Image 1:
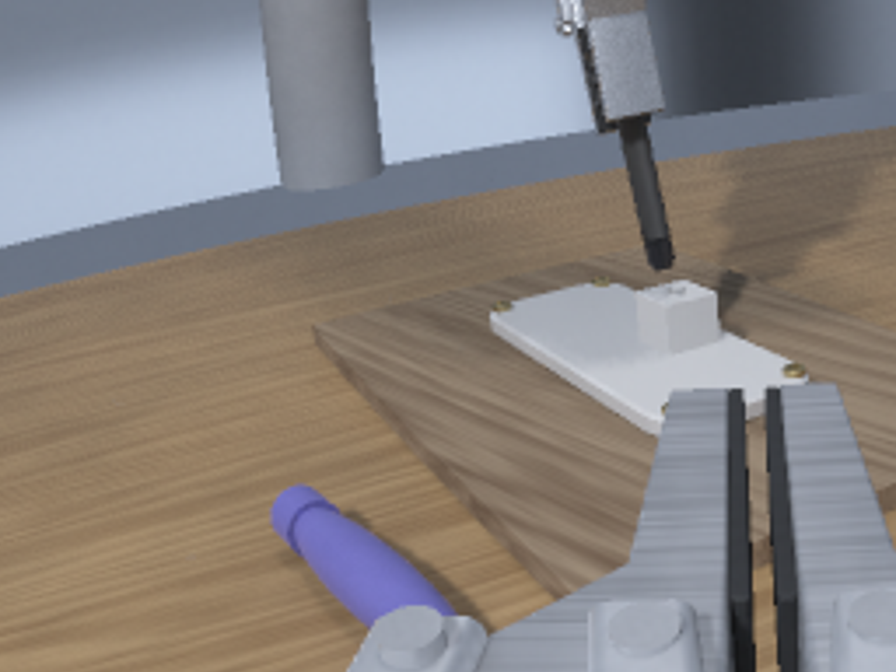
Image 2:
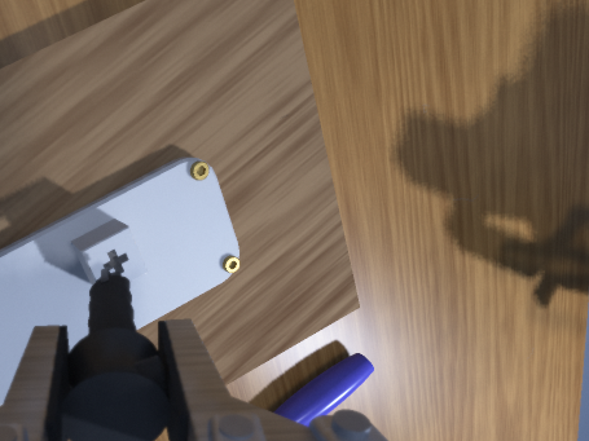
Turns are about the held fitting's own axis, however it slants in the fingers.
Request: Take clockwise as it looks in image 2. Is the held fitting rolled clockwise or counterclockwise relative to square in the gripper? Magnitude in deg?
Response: 19 deg counterclockwise

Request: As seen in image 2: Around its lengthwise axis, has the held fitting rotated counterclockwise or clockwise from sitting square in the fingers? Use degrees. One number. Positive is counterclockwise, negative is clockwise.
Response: +19

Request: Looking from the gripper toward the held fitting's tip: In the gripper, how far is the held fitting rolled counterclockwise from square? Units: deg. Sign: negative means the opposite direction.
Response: +19

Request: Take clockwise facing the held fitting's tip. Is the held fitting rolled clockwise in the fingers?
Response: yes
